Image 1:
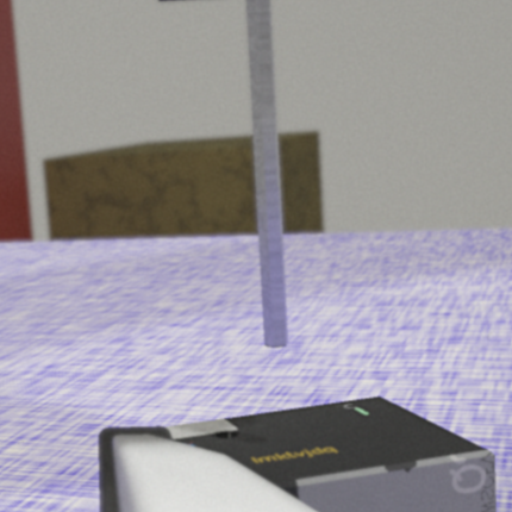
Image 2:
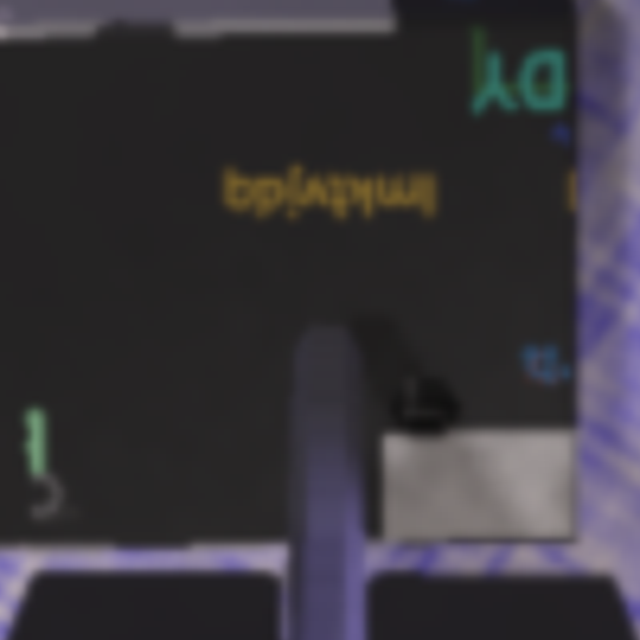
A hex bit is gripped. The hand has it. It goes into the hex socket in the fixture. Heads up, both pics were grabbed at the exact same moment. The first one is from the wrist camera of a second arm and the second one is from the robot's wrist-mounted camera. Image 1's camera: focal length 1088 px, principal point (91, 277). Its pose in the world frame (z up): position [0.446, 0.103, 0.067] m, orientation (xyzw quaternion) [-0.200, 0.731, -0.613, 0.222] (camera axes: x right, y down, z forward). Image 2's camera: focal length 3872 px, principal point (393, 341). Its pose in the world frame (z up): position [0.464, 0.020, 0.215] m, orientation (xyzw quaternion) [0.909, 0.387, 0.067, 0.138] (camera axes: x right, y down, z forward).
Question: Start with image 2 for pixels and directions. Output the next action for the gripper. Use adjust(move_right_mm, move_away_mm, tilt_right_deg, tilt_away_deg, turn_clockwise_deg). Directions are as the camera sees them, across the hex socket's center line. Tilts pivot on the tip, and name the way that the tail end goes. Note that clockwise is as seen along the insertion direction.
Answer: adjust(4.8, 7.5, 0, 0, -2)
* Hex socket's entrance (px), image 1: (225, 434)
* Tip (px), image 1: (276, 345)
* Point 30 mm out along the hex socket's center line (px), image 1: (211, 211)
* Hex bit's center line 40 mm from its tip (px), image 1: (259, 21)
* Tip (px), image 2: (327, 351)
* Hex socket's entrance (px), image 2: (425, 408)
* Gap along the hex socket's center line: 13.0 mm
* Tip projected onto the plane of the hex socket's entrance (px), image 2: (327, 274)
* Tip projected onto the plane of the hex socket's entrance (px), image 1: (282, 444)
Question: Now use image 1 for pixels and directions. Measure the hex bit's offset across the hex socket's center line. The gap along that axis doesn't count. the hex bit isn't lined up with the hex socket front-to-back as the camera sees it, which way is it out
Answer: forward, toward the camera
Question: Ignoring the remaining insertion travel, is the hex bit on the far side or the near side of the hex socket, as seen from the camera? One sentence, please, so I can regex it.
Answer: It is on the near side.
